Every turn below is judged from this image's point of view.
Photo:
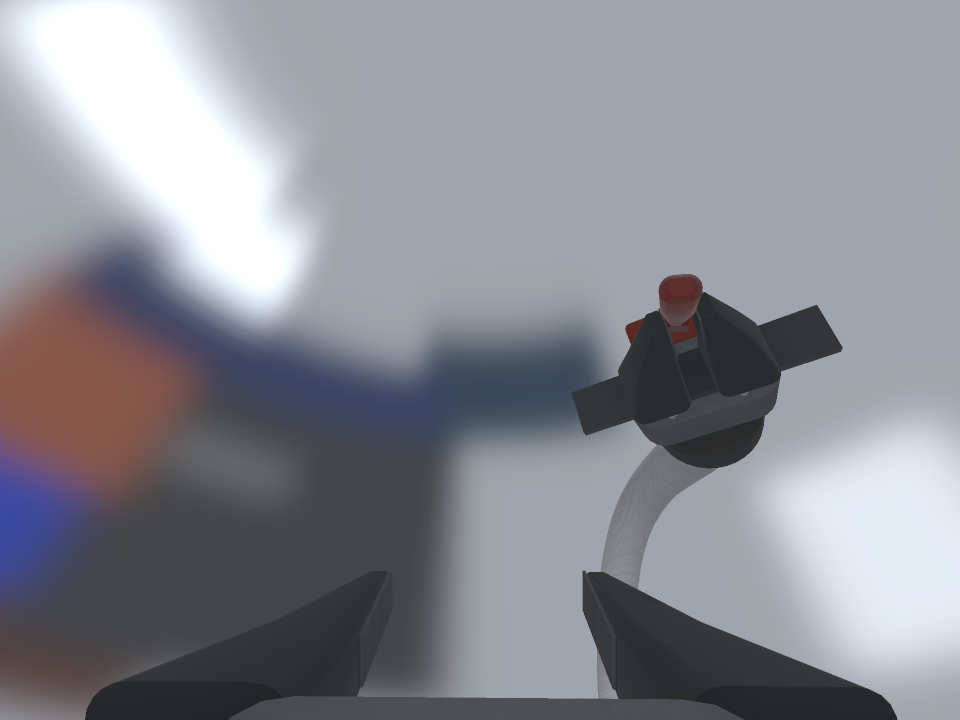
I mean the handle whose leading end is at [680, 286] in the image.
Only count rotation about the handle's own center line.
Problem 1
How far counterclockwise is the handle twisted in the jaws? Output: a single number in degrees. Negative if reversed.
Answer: -18.1
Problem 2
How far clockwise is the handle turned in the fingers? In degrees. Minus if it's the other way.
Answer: +18.1
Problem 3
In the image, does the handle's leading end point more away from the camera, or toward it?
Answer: Toward
